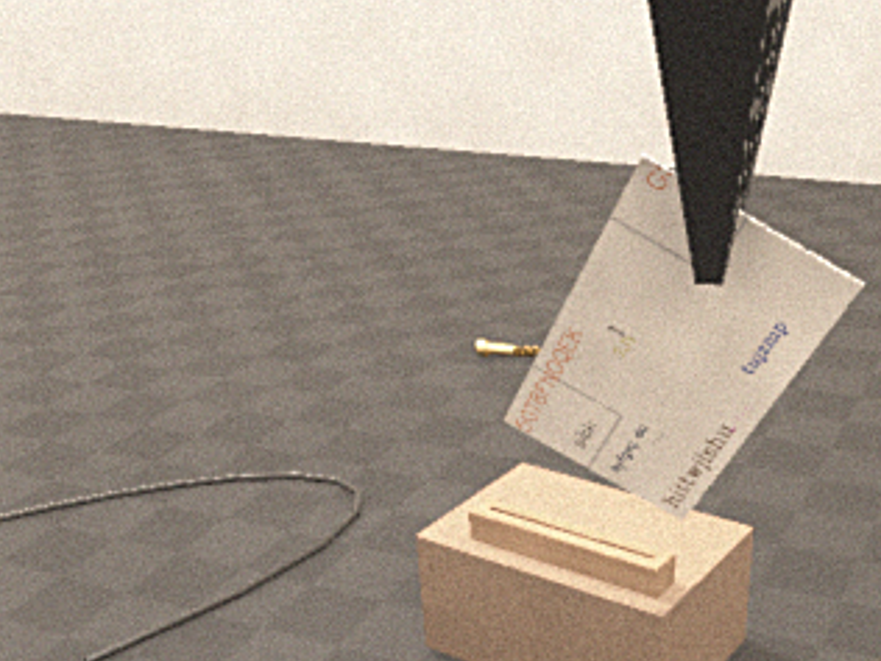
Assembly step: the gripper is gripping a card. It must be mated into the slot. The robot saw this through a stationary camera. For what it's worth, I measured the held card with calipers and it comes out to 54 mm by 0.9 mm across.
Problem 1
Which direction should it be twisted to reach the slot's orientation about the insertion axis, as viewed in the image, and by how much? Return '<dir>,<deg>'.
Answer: clockwise,17.1
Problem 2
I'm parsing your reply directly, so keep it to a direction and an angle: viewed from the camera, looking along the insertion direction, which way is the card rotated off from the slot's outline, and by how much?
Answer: counterclockwise 17.1°
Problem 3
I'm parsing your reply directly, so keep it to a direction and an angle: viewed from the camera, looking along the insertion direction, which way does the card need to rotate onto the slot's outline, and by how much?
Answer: clockwise 17.1°
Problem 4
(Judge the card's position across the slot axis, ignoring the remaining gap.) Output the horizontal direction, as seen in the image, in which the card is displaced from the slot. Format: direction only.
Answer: right
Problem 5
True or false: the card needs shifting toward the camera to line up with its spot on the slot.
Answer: False
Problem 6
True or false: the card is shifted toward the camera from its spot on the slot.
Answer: True
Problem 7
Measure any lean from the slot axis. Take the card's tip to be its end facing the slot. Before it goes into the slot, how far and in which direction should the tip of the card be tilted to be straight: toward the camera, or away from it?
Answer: 22.0° toward the camera
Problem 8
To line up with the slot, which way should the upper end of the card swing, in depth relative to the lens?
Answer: Away from the lens
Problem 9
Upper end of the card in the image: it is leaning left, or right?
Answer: right
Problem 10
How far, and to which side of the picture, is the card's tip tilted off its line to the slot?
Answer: 23.0° to the left
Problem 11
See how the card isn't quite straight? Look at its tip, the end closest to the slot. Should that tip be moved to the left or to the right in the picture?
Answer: Right
